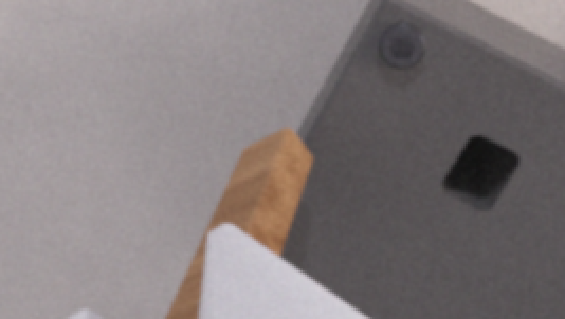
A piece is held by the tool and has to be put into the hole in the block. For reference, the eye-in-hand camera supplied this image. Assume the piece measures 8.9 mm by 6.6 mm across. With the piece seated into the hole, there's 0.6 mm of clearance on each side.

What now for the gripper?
Tilt the piece's tail end 3.9 degrees right and 14.3 degrees towards the camera, pivoting on its tip. Turn it 29.9 degrees counterclockwise, as seen from its tail end. Move the piece 28.7 mm right and 0.7 mm away from the camera. Then guide it straight in.

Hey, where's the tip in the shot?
[277, 155]

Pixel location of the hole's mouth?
[480, 173]

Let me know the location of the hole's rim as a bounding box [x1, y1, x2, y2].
[437, 130, 524, 215]

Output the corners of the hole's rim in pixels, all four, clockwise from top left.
[473, 130], [524, 157], [486, 215], [437, 189]

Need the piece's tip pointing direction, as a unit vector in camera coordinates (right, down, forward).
[0.31, -0.45, 0.84]

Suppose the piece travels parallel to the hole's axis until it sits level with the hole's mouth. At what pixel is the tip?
[281, 146]

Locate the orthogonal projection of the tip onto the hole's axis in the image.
[482, 183]
